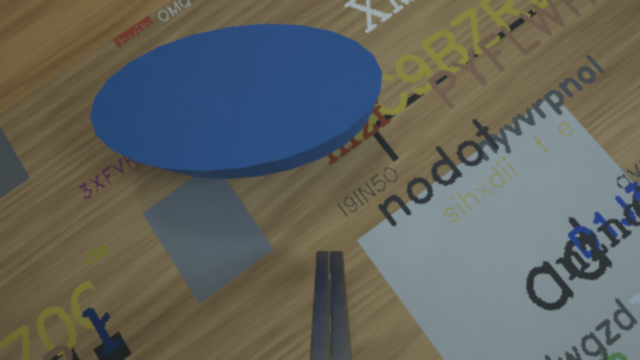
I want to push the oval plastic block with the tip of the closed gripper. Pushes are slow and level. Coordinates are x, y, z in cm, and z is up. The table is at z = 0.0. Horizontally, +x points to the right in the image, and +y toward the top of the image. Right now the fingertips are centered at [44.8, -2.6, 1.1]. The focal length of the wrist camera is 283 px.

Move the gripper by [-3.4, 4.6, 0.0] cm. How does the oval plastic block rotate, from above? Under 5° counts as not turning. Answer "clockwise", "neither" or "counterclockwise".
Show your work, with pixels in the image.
The push goes from [329, 263] to [239, 137].
In the image, it goes mostly up.
The center of mass is at [244, 106].
The push's line passes left of the center of mass.
Pushing up, left of the center of mass, turns it clockwise.
Answer: clockwise
